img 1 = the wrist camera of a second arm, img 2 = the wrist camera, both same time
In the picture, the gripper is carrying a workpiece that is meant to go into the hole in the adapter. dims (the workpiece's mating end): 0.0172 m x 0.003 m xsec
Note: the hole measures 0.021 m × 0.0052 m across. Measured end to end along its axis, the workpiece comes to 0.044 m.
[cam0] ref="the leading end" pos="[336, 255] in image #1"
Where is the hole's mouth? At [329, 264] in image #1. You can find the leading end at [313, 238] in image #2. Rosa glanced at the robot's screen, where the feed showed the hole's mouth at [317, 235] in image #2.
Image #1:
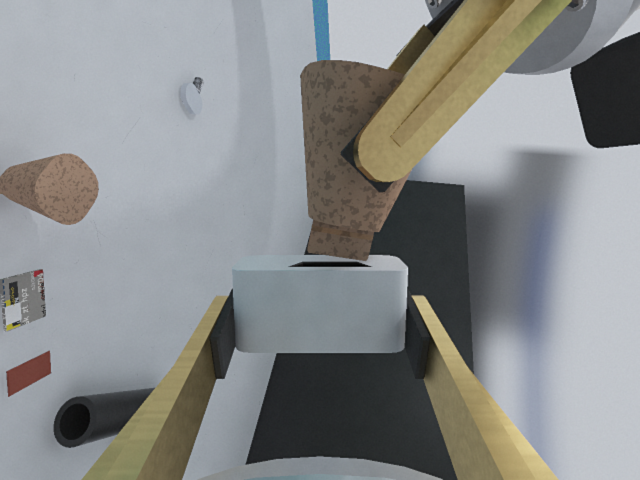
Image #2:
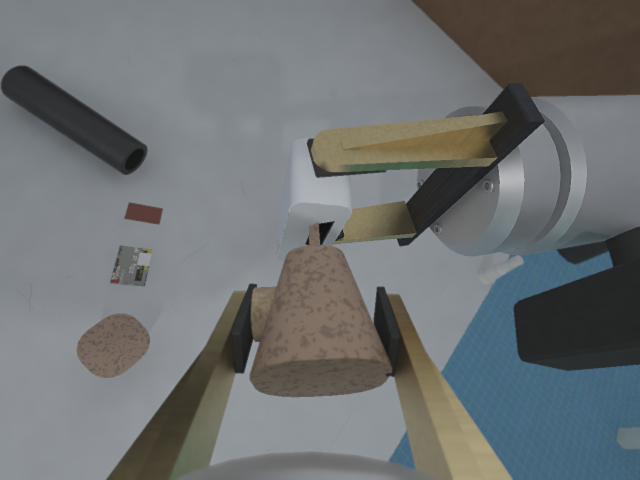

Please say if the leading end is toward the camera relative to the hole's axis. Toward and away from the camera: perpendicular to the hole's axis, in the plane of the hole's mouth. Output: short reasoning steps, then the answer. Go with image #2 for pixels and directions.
Image #2: leading end at [313, 238], hole at [317, 235]
Image #1: leading end at [336, 255], hole at [329, 264]
Let g be the gap along the axis, d the offset away from image #2's camera, and s the offset to the right in image #2
s ≈ -1.4 mm
In image #2 it looks 0.9 mm out along the axis: 0.9 g + 0.43 d = 0.9
In image #1 it looks 1.7 mm across the axis (right is positive): -0.97 d + 0.23 s = 1.7
Solving: g = 2.0 mm, d = -2.1 mm
Answer: Yes
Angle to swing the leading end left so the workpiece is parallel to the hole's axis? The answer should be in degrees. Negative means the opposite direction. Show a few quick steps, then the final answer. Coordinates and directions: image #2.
Leading end at [313, 238]
30 mm back along its center line: [318, 328]
If it were straight, that would be at [314, 333]
The difference has a component of 4.1 px right
At about 3.59 px/mm, that's 4.1 / 3.59 = 1.1 mm
Its back end leans asin(1.1 / 30) = 2° that way, so its leading end points left
Answer: -2
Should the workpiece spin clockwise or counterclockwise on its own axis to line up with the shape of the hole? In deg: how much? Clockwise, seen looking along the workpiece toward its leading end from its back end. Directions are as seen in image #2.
11° clockwise
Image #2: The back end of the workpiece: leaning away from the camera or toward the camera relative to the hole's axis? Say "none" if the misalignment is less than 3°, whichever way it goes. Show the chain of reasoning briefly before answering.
If it were straight, the workpiece would be seen about 65° from end-on
It's seen about 54° from end-on
Its back end leans 65 - 54 = 11° toward the camera, so its leading end points away from the camera
Answer: Toward
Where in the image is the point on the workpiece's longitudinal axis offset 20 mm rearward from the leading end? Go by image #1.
[351, 183]
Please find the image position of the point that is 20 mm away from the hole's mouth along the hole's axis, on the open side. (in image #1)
[330, 189]
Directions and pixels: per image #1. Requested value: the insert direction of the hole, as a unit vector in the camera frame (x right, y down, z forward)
[0.00, 0.99, 0.17]
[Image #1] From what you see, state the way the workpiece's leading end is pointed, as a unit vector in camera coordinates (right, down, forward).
[-0.19, 0.97, 0.16]
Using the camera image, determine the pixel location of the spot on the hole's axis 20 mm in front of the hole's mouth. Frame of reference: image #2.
[318, 294]
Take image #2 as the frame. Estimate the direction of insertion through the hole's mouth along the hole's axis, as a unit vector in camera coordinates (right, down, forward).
[-0.01, -0.91, 0.42]
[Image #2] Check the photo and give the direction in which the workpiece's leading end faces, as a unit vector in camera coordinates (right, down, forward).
[-0.05, -0.81, 0.58]
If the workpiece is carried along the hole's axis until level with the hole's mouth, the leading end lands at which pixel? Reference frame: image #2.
[313, 232]
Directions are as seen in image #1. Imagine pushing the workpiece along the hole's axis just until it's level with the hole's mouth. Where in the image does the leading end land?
[336, 262]
